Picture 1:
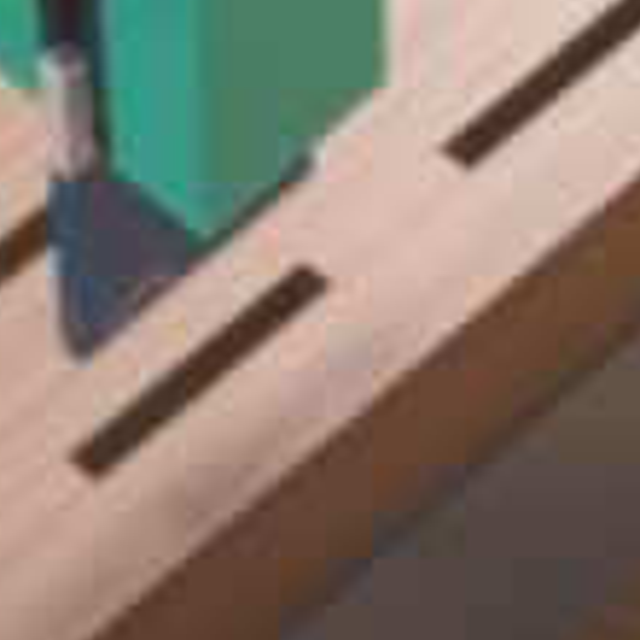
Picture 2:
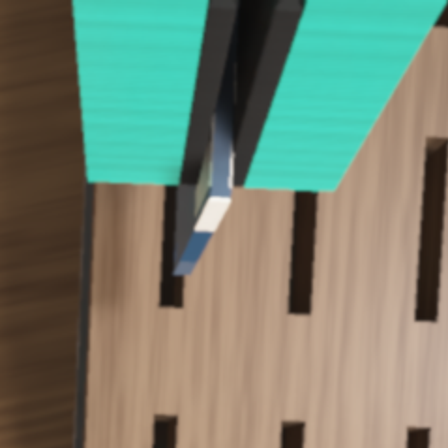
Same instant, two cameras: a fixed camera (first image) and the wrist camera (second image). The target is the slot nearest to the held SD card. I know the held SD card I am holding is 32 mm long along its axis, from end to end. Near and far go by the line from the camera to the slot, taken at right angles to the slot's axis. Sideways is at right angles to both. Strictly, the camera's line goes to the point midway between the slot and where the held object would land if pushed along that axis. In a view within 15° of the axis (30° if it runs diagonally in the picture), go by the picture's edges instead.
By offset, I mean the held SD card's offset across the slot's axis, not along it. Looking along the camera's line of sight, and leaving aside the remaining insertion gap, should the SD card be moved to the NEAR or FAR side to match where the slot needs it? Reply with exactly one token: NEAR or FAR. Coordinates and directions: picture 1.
FAR

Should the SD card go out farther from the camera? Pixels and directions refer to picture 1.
Yes

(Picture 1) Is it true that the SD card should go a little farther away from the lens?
Yes
